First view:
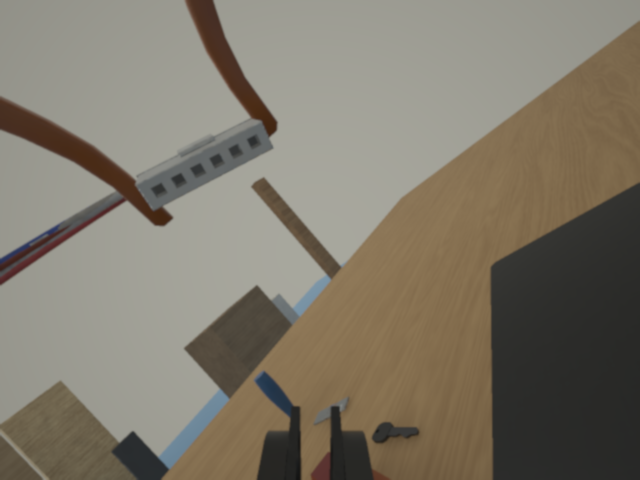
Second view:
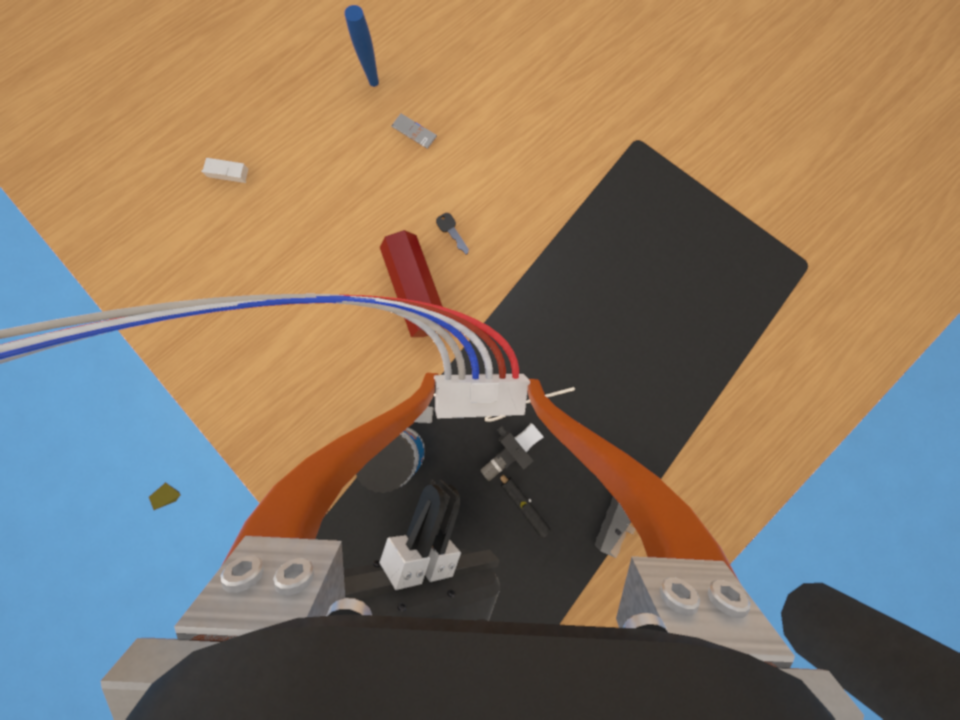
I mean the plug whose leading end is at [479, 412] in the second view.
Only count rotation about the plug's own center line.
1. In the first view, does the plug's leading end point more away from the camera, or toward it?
Toward
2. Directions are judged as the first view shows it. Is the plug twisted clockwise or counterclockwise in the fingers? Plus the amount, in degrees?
Clockwise, 12.5 deg
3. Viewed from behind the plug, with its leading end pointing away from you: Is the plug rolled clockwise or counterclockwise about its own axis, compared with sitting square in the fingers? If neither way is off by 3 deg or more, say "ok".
Counterclockwise
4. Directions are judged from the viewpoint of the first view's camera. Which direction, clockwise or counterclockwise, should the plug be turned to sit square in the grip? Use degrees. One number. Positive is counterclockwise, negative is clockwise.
12.5
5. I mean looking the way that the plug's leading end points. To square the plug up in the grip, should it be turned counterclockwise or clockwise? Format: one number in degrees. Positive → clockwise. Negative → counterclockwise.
12.5
